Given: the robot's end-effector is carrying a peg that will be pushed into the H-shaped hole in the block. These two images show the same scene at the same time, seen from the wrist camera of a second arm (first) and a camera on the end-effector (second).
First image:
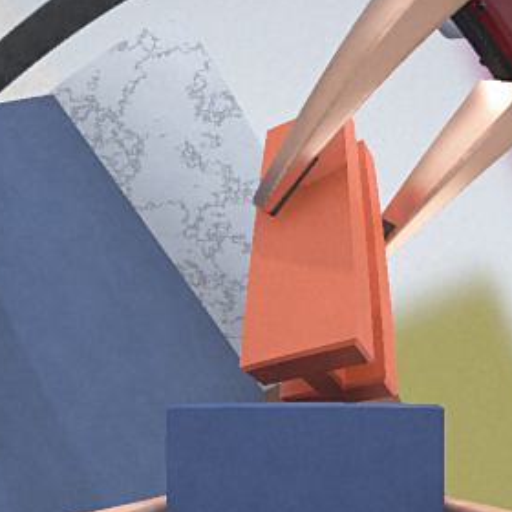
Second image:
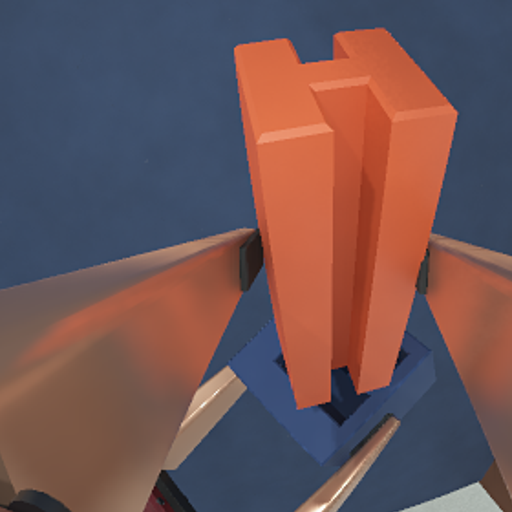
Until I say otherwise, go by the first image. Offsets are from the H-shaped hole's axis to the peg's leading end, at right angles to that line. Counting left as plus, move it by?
1 mm
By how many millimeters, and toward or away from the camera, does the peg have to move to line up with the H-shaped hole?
3 mm away from the camera.
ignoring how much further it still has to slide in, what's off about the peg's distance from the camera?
it's too close
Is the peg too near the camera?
Yes
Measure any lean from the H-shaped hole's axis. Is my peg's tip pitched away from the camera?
No.
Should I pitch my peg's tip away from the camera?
Yes.
